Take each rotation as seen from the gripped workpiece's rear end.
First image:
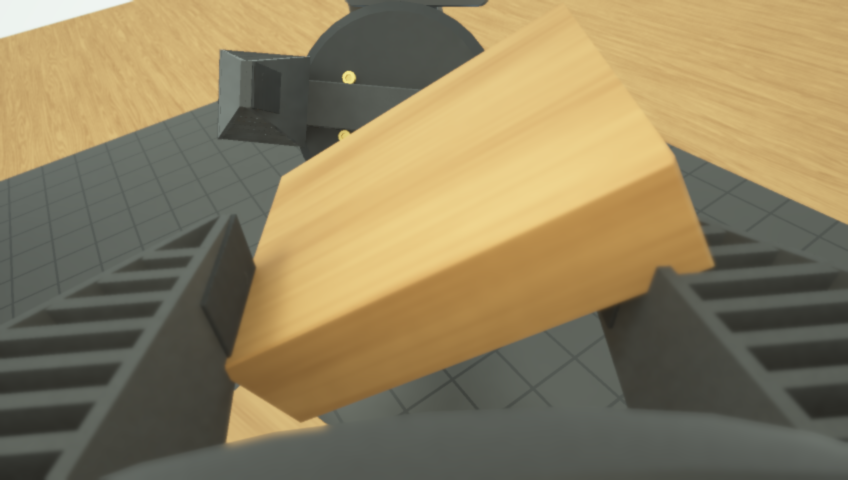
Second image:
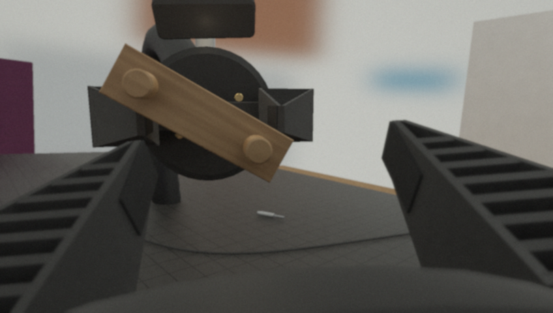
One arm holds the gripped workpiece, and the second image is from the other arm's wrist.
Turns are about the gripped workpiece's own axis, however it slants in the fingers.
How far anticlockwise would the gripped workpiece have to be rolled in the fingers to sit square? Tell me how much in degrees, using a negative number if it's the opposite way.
-30
